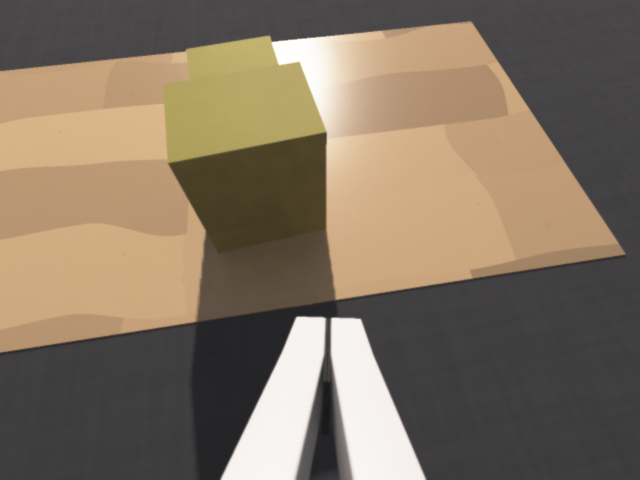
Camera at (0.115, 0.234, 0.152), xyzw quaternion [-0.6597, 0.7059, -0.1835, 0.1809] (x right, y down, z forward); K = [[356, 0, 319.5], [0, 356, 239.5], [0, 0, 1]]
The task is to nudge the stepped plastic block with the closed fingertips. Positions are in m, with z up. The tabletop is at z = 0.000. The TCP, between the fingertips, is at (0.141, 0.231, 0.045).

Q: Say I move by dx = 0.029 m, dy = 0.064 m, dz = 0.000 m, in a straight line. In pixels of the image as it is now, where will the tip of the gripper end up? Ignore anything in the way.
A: (132, 267)

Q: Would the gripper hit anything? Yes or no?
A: No
